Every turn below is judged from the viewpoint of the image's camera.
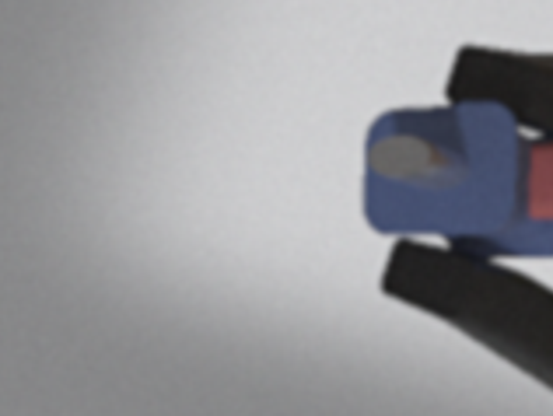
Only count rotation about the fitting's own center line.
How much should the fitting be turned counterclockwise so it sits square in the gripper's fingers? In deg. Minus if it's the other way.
-19
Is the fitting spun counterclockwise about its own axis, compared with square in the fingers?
Yes
